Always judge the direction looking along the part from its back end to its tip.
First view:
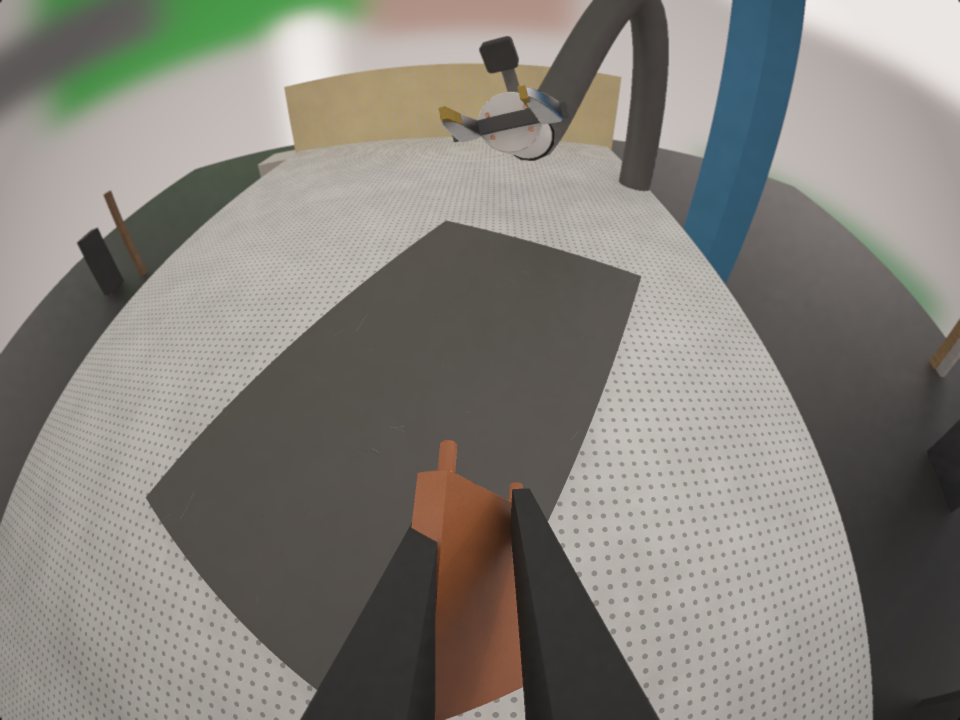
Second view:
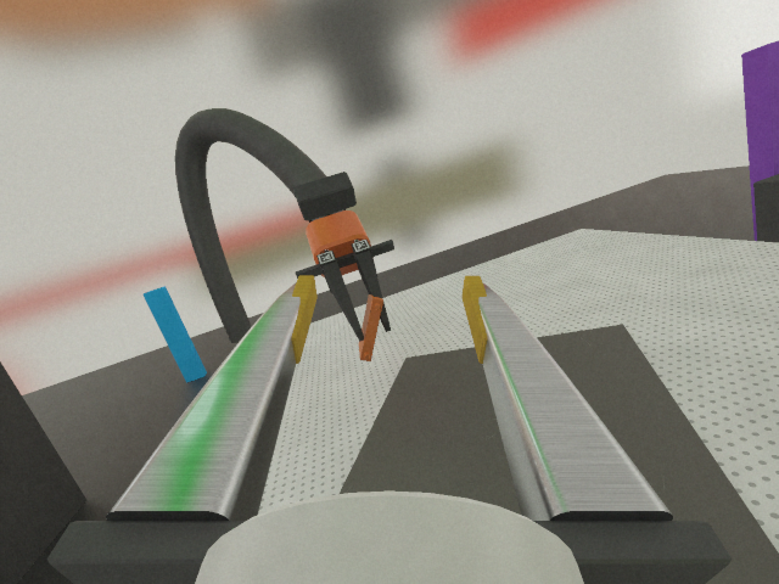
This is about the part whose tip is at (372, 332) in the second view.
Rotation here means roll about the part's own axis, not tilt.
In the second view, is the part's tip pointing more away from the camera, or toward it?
toward

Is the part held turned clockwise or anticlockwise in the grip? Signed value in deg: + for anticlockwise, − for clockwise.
+30.4

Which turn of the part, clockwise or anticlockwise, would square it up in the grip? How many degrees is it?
clockwise, 30.4°
